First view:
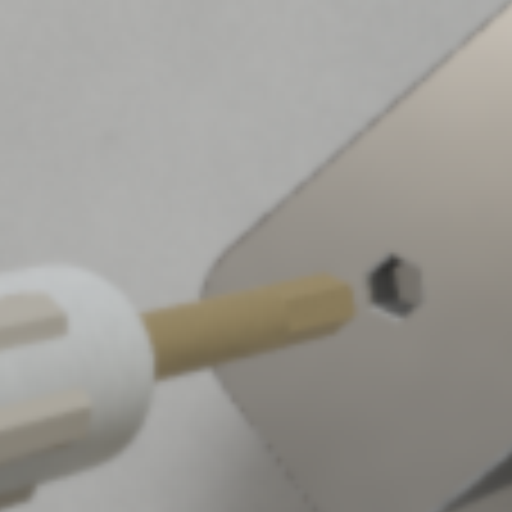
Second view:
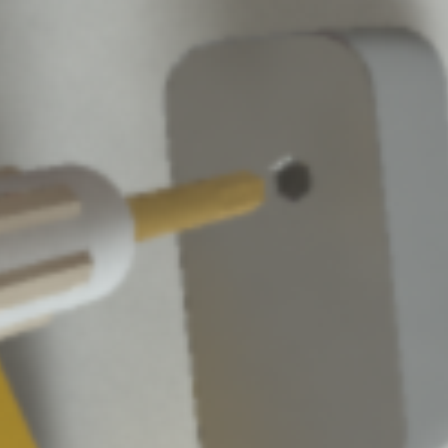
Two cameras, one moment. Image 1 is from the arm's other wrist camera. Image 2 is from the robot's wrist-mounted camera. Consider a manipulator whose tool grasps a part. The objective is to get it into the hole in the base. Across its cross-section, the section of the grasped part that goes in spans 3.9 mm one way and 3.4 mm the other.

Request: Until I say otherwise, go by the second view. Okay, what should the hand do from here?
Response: It's lined up and straight, so slide it straight in.
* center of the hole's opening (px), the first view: [394, 287]
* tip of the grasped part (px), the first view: [331, 303]
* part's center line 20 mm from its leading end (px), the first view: [179, 339]
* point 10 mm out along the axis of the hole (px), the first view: [331, 303]
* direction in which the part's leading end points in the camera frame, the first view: [0.32, -0.08, 0.95]
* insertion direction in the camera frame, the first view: [0.31, -0.08, 0.95]
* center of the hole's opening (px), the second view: [291, 179]
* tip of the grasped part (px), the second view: [249, 190]
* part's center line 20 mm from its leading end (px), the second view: [150, 214]
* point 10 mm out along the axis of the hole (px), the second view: [249, 190]
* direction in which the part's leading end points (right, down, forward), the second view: [0.30, -0.08, 0.95]
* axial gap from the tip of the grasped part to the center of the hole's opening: 1.00 cm
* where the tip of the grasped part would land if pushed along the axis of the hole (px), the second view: [291, 179]
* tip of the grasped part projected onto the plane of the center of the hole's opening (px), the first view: [394, 287]
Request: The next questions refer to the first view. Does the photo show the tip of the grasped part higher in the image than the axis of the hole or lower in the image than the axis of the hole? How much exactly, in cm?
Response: 0.00 cm
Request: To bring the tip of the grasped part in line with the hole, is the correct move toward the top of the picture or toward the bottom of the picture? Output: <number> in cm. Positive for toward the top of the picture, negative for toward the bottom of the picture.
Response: 0.00
